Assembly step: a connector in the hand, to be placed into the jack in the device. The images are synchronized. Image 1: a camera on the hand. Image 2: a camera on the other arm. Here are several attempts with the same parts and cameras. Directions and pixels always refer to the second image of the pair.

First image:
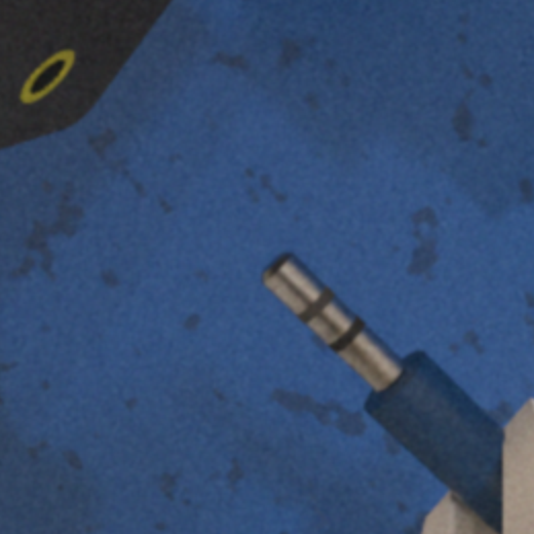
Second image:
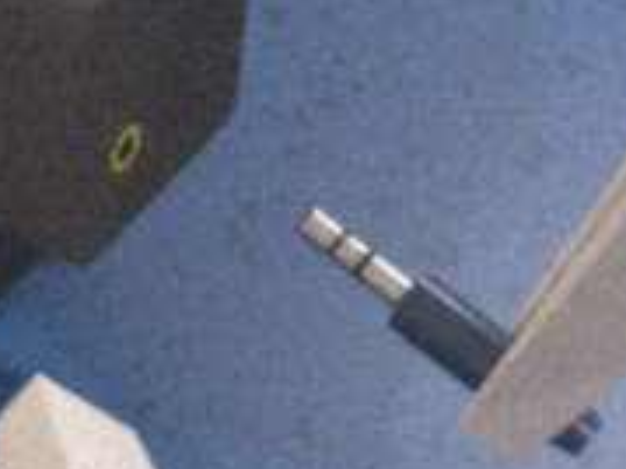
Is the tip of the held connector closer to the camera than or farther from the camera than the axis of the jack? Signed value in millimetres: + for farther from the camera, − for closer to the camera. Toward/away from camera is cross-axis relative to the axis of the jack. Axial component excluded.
0.8
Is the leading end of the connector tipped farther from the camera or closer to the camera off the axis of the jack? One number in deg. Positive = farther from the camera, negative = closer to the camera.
-2.9
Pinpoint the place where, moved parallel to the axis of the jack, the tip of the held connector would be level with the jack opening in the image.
(133, 138)
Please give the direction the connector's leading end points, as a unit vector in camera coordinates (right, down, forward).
[-0.74, -0.62, 0.26]

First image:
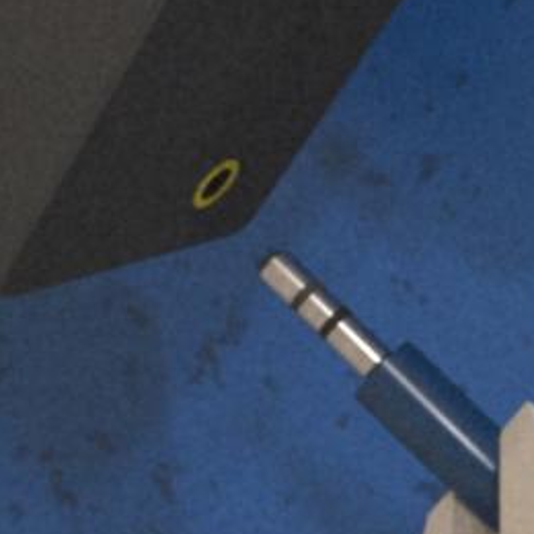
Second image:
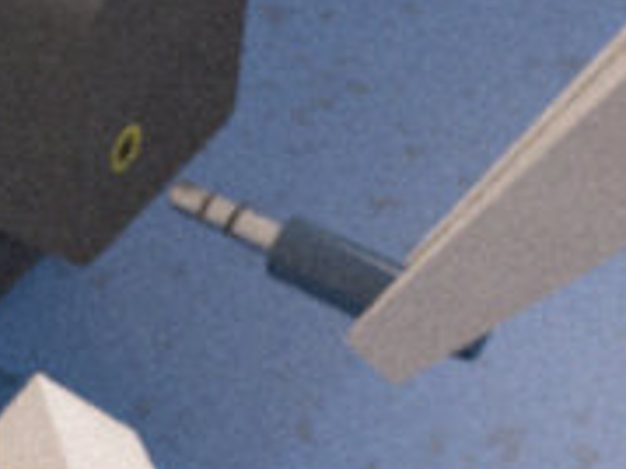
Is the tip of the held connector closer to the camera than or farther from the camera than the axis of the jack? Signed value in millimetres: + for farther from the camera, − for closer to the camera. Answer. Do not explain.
-1.3
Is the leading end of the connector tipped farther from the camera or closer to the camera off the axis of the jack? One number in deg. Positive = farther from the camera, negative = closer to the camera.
2.4
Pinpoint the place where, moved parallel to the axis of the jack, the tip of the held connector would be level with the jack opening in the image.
(114, 163)
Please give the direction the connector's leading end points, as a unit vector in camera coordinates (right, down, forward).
[-0.81, -0.44, 0.37]

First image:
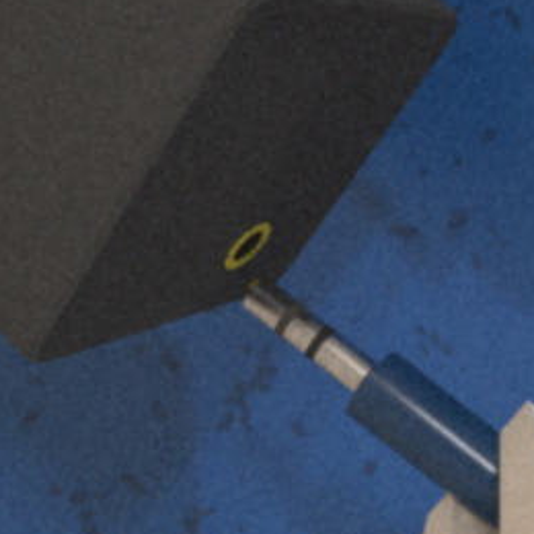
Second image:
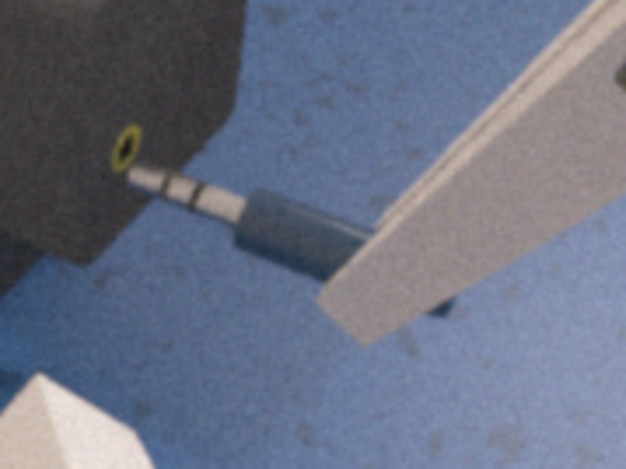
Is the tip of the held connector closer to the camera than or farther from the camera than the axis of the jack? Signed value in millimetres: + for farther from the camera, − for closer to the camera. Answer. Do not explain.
-2.1
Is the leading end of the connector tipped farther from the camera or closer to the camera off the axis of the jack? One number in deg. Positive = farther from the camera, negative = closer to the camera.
-3.7
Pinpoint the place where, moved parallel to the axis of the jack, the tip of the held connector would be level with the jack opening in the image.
(111, 161)
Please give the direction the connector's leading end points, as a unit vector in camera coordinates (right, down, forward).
[-0.88, -0.38, 0.28]

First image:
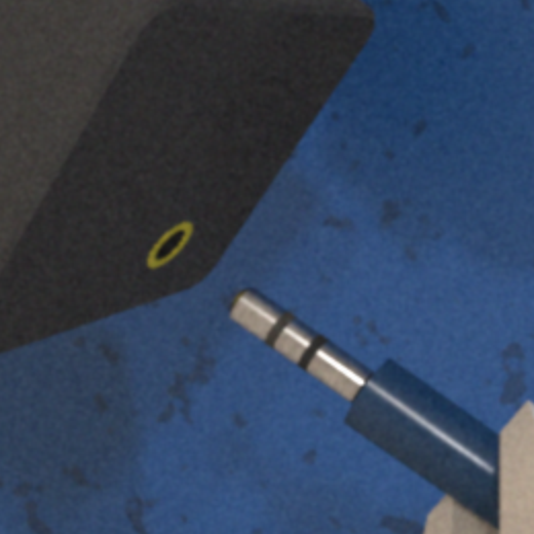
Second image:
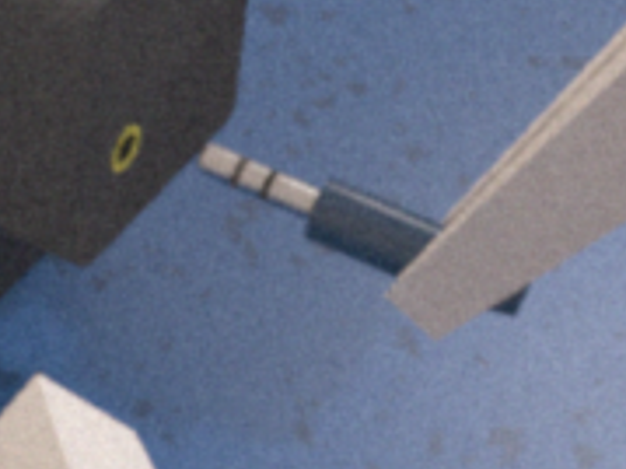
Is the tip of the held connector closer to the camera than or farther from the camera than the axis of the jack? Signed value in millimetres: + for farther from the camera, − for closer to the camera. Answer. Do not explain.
-0.4
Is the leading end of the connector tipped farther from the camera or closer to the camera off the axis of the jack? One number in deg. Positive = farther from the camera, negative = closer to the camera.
-6.6
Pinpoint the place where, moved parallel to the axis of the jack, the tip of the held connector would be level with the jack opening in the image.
(134, 125)
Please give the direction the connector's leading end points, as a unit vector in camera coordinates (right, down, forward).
[-0.88, -0.42, 0.23]

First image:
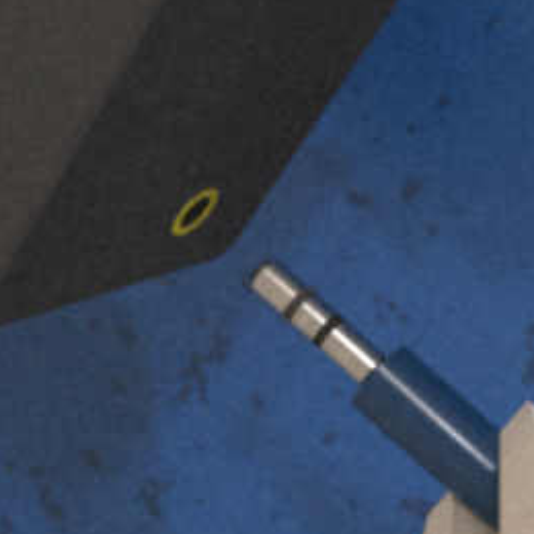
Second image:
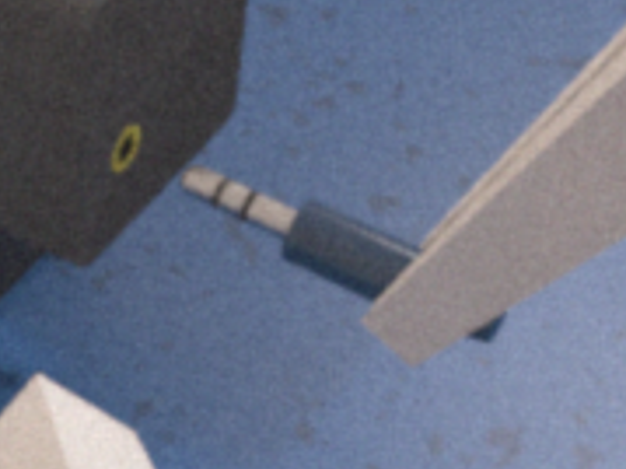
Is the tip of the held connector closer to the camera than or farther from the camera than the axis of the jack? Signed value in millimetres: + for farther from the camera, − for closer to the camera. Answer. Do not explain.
0.0
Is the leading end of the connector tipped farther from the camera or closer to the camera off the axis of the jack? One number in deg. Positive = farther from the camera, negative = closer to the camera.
0.0
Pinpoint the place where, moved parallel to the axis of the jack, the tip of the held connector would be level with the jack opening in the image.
(126, 148)
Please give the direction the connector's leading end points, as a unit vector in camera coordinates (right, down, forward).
[-0.83, -0.44, 0.34]

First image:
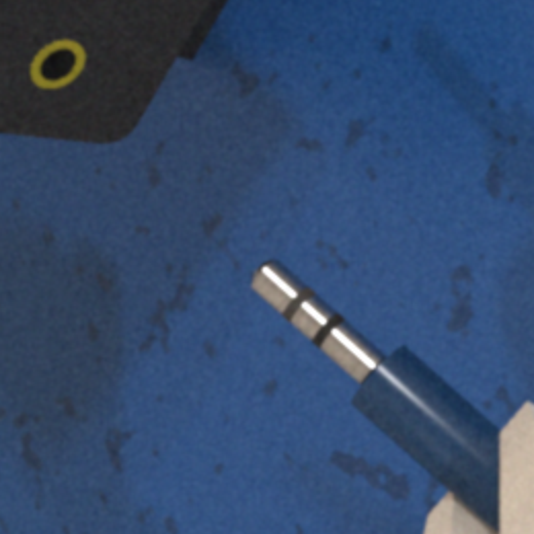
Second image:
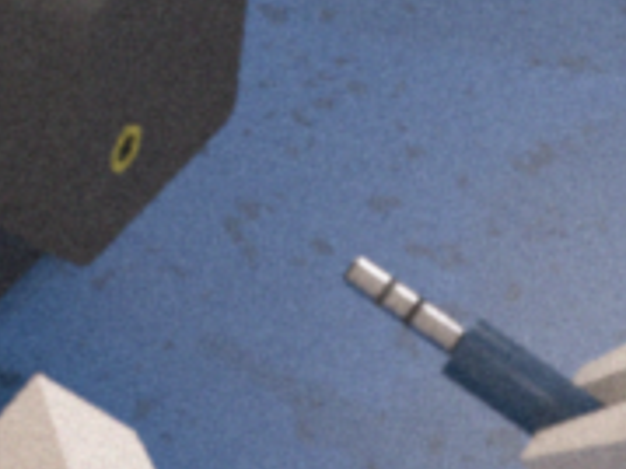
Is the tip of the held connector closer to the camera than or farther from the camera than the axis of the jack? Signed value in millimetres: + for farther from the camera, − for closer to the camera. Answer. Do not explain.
1.5
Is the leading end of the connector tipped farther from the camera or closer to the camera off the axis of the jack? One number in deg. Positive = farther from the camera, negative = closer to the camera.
-9.3
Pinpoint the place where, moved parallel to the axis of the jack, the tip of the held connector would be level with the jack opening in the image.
(125, 161)
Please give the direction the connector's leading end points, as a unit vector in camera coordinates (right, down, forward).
[-0.80, -0.58, 0.16]
